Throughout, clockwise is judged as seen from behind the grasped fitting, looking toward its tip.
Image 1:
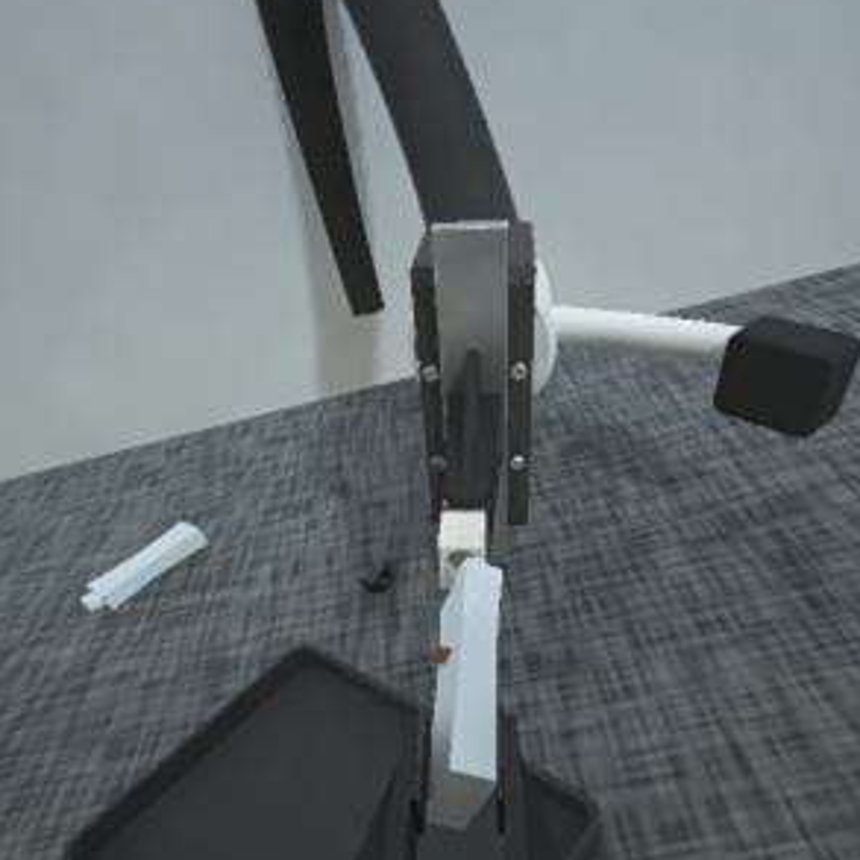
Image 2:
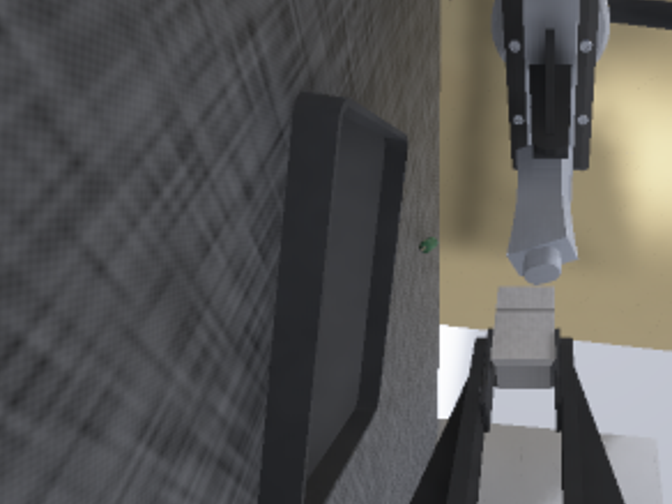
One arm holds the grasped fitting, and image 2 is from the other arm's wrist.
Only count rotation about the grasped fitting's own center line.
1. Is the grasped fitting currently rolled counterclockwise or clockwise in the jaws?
Clockwise

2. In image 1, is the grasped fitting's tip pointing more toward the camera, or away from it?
Away

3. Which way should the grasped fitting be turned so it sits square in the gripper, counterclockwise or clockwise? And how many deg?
22 degrees counterclockwise
